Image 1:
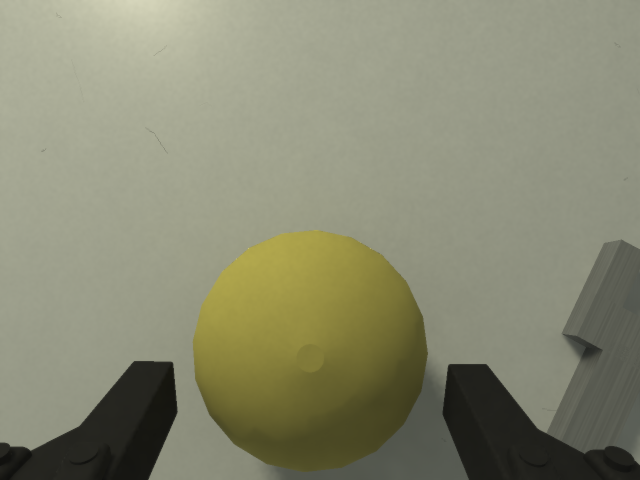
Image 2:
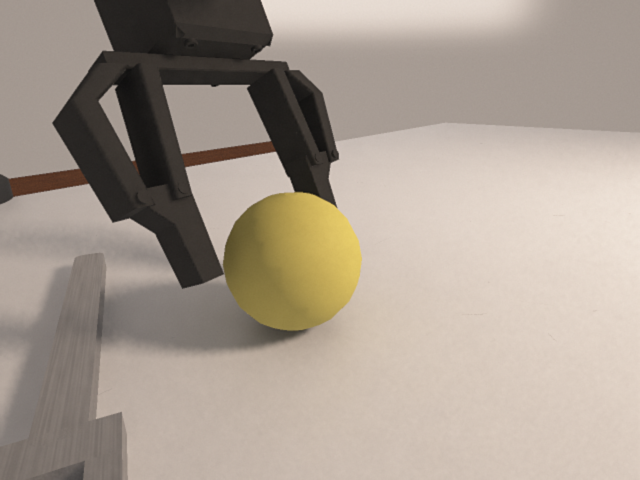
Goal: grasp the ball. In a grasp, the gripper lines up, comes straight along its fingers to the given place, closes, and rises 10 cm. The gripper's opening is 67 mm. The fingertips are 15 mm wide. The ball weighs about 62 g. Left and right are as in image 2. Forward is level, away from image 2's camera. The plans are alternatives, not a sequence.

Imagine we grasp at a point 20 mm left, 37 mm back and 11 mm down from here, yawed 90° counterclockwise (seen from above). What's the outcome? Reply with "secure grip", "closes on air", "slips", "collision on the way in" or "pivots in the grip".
closes on air

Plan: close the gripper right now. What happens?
It's held firmly, and lifts cleanly.

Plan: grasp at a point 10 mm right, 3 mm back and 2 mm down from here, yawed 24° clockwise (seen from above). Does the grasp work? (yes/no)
yes
